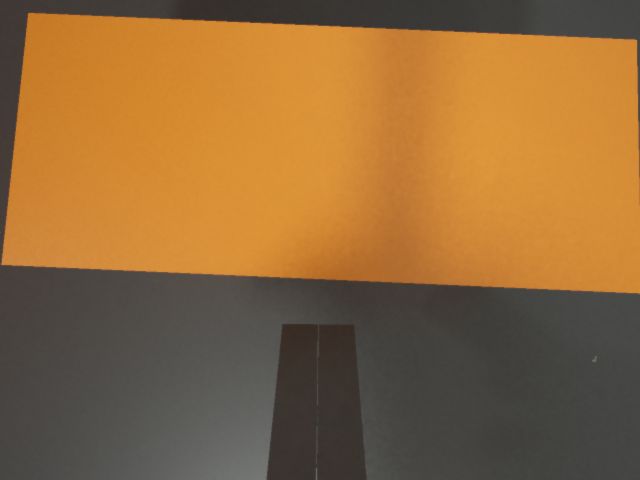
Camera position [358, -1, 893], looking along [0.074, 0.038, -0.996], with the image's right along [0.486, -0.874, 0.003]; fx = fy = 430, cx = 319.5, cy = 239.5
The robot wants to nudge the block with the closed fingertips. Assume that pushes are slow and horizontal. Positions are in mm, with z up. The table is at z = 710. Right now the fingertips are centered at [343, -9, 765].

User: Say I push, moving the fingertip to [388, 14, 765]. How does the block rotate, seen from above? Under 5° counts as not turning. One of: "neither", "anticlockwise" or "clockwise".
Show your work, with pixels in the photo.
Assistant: The push goes from [318, 336] to [324, 165].
In the photo, it goes mostly up.
The center of mass is at [324, 185]. Projected to the push's height, it's at [325, 175].
The push's line passes through the center of mass.
Pushing up, through the center of mass, slides it with almost no turn.
Answer: neither

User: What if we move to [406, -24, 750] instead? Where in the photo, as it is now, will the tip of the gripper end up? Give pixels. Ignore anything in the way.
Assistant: [446, 186]

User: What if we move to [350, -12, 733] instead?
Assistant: [335, 309]
